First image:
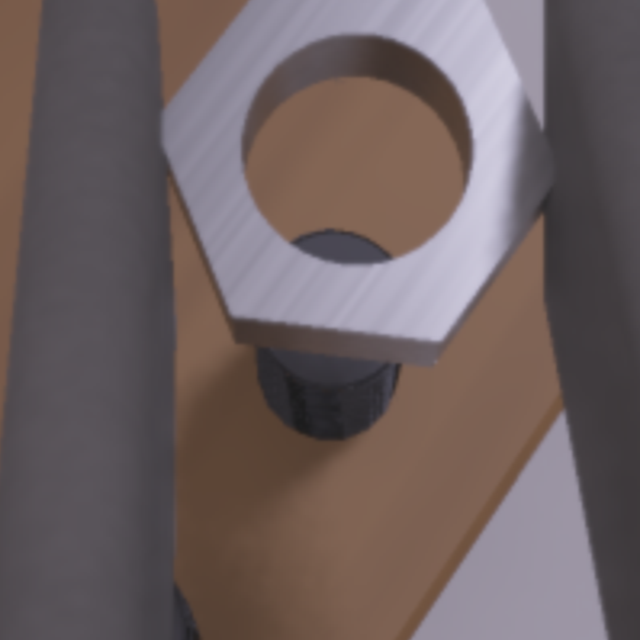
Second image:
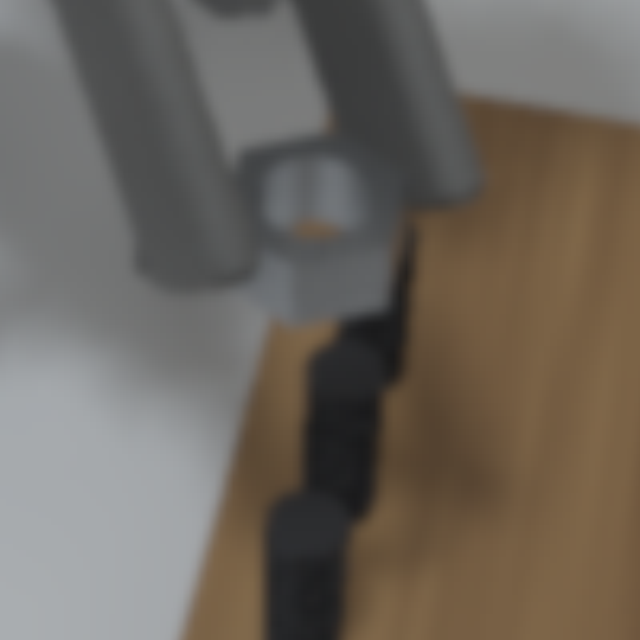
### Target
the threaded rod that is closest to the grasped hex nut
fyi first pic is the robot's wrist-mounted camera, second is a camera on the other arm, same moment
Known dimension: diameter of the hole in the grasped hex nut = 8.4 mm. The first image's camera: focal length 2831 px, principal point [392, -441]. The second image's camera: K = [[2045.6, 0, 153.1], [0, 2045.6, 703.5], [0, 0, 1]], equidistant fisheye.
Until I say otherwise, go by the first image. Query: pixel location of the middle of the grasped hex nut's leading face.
[354, 185]
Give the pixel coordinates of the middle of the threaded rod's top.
[333, 308]
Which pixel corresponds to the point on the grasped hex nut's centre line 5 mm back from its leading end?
[356, 158]
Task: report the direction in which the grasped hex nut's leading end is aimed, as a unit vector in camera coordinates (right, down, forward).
[-0.03, 0.40, 0.91]
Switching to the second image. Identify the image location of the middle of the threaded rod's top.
[307, 521]
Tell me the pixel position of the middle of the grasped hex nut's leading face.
[312, 260]
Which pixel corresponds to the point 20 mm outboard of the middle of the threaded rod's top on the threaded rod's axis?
[314, 373]
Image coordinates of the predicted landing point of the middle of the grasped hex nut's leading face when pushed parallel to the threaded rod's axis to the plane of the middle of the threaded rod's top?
[301, 518]
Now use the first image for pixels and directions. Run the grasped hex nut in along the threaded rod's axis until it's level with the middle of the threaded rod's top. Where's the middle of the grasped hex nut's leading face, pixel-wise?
[340, 320]
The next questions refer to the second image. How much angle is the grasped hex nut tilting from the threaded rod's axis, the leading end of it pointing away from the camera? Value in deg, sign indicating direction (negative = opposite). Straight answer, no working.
0
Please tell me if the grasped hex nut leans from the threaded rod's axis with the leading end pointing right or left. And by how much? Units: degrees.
0 degrees
